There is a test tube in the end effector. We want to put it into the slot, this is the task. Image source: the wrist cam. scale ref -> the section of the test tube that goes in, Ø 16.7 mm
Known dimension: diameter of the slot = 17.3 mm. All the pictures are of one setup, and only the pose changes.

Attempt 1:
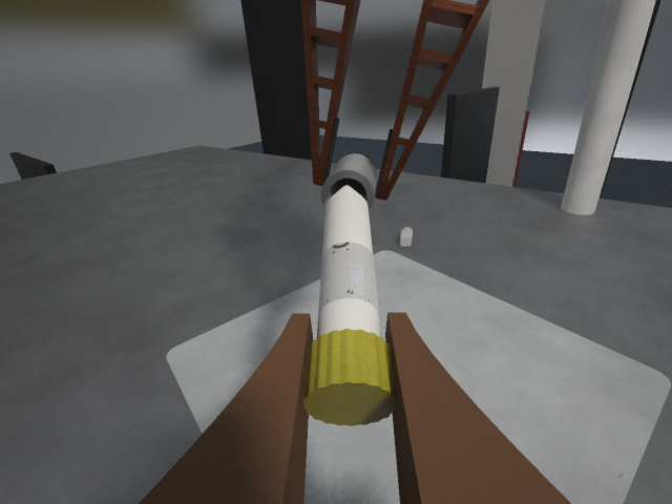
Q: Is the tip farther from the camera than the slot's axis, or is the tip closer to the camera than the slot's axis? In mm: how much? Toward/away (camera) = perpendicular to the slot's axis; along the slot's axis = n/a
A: 4.6 mm closer

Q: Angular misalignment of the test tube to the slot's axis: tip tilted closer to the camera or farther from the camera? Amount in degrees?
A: 13 degrees closer

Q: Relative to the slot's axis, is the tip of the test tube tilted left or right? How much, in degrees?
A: 11 degrees left

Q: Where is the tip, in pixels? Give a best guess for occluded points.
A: (346,189)

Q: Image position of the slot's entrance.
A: (347,196)

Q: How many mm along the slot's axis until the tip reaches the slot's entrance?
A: 5.4 mm

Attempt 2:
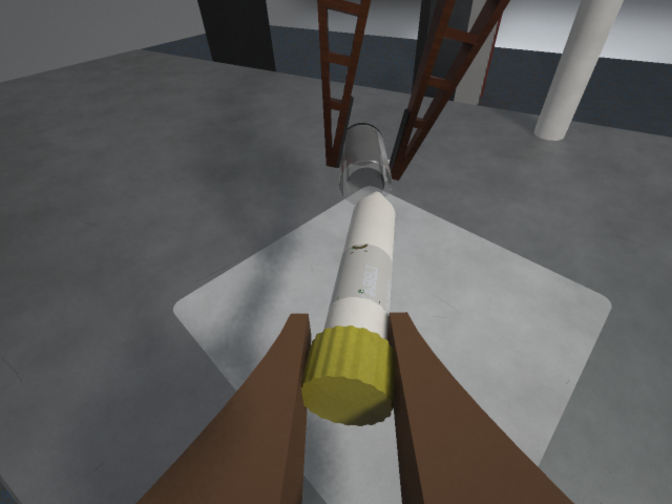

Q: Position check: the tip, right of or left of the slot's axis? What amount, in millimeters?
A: 4.2 mm right

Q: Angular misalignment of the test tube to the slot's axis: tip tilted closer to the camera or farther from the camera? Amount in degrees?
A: 4 degrees farther

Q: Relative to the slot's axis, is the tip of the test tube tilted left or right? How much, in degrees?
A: 8 degrees right

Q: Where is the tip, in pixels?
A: (376,195)

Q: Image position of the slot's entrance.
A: (365,184)

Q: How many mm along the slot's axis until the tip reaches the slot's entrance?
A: 10.6 mm

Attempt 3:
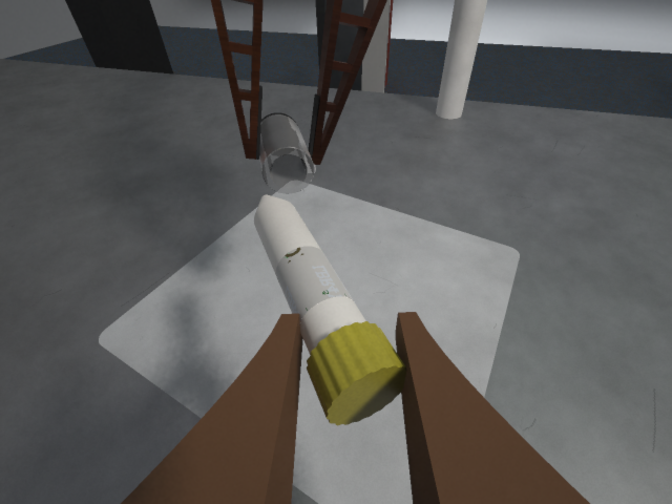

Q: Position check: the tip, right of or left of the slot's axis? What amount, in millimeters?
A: 12.2 mm left

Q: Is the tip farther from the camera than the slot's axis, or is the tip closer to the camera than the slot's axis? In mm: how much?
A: 0.1 mm farther

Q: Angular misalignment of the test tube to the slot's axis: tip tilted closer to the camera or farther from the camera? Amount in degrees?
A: 0 degrees

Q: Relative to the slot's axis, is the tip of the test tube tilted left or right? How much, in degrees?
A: 10 degrees left

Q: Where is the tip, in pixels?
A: (265,199)

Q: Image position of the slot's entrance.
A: (288,171)

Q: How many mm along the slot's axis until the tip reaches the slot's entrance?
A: 19.4 mm

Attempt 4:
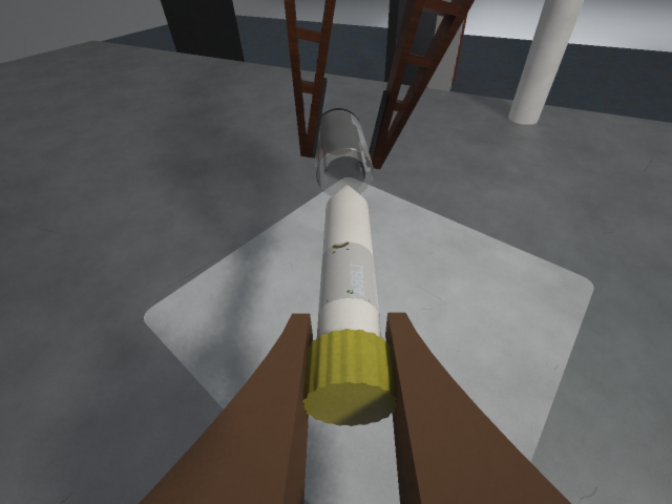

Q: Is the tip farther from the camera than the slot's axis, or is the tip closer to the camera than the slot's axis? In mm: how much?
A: 6.5 mm farther

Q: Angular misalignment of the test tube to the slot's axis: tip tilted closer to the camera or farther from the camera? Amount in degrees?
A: 2 degrees farther

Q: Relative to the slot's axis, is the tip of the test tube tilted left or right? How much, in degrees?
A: 4 degrees right

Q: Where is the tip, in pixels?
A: (346,189)

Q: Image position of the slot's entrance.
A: (345,175)

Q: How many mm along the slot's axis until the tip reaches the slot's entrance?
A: 1.0 mm

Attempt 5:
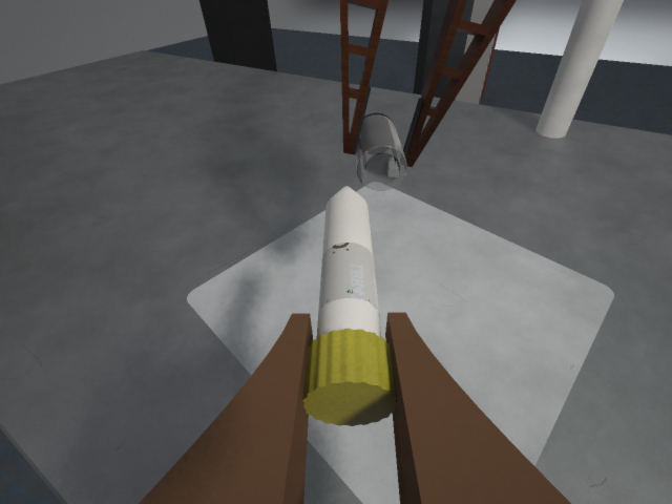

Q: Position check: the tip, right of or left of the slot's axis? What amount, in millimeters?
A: 16.9 mm left

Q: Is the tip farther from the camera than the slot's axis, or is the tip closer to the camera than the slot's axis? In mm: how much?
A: 3.6 mm closer

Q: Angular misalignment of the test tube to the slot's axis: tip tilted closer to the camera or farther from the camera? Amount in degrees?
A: 0 degrees

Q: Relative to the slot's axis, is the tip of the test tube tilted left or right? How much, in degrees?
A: 0 degrees

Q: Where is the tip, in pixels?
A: (346,190)

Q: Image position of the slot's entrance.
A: (381,169)

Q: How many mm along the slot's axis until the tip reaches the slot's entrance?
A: 21.6 mm

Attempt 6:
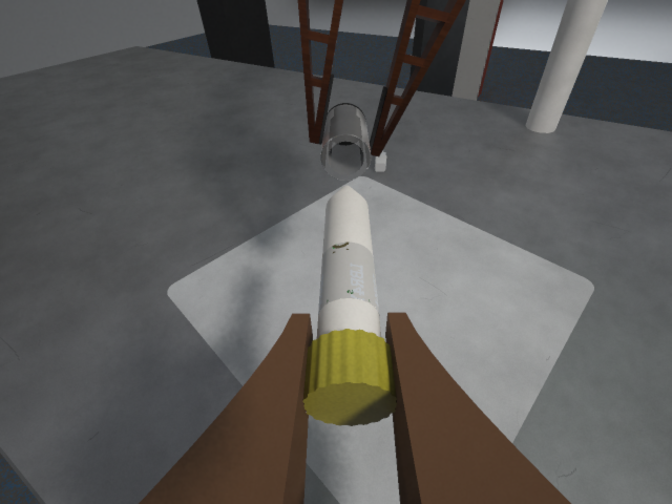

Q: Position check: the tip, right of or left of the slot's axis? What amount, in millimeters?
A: 0.1 mm right

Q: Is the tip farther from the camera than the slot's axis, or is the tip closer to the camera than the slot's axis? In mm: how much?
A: 2.5 mm farther

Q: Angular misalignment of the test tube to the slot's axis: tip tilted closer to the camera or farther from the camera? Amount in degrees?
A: 0 degrees

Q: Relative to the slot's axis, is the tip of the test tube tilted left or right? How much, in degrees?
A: 0 degrees

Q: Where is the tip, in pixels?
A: (346,189)

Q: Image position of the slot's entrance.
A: (345,158)

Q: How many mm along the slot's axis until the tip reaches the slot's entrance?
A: 24.3 mm

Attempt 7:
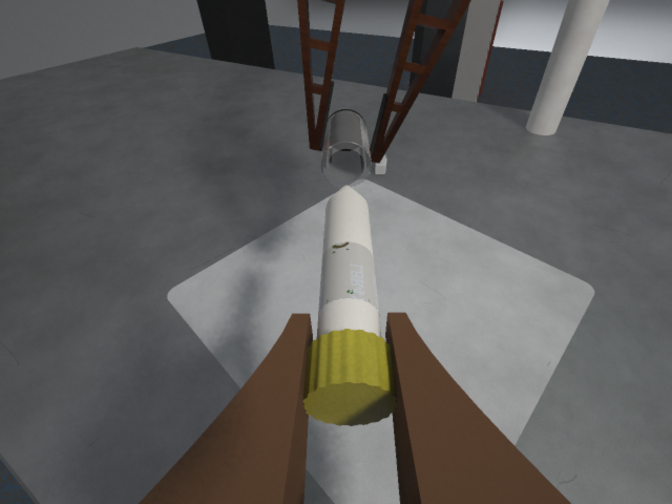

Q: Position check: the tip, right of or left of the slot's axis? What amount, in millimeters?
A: 0.0 mm

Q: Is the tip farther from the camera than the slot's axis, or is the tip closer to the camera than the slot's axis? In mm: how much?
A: 0.0 mm

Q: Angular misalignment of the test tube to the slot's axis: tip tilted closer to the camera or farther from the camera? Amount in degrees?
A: 0 degrees

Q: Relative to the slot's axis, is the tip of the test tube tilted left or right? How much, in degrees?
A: 0 degrees

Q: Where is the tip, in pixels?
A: (346,189)

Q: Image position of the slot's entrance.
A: (346,165)

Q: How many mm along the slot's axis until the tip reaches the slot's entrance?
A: 21.9 mm
